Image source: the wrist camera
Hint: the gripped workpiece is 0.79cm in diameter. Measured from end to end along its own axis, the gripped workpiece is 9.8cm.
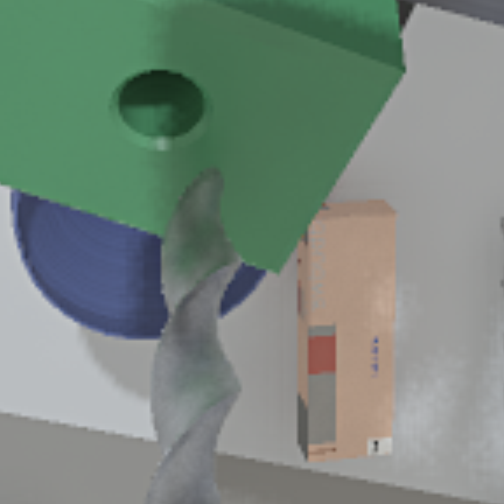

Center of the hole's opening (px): [161, 109]
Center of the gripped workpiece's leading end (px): [203, 198]
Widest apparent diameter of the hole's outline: 87 px
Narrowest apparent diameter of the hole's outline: 68 px
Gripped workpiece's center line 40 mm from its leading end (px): [193, 453]
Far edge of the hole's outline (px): [160, 143]
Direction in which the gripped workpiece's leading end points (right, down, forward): [0.00, -0.45, 0.89]
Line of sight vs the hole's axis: 38.1°
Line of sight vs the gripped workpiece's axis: 30.6°
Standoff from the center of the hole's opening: 3.4 mm
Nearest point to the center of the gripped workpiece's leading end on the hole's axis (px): [159, 131]
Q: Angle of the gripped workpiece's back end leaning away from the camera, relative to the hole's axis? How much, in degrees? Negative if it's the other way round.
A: -10.5
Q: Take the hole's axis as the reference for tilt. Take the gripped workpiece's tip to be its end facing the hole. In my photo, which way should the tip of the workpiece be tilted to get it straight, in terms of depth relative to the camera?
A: Toward the camera
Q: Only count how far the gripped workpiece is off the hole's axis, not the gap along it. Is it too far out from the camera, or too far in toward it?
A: Too far out from the camera, 8.6 mm.
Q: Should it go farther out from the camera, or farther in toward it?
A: Farther in toward the camera, 8.6 mm.
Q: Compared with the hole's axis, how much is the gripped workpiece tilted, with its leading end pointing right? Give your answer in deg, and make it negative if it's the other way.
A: 0.7
